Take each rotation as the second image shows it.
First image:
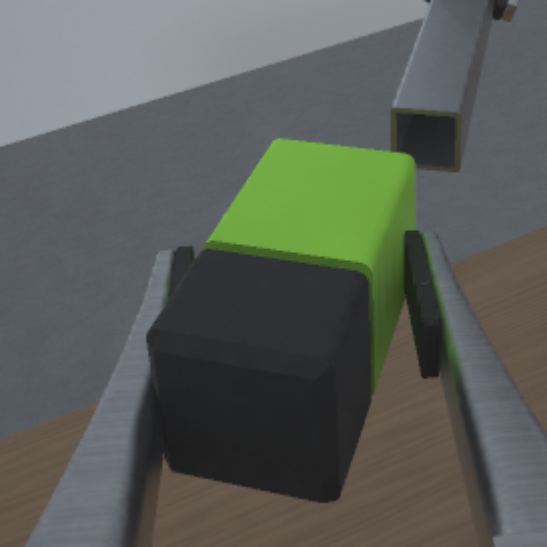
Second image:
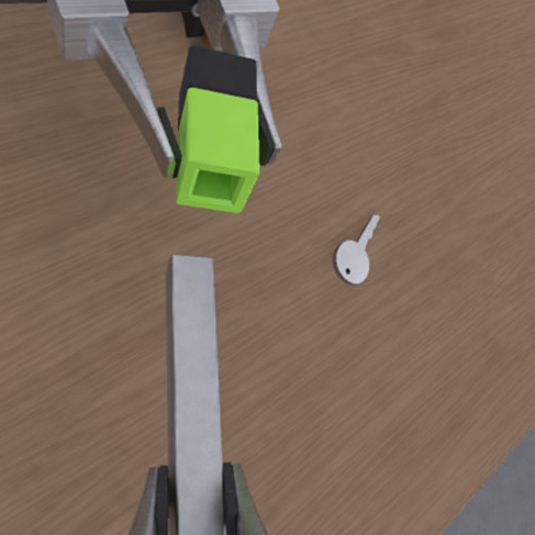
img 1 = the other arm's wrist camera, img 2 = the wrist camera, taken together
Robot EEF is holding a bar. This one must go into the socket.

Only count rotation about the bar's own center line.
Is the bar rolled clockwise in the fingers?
yes
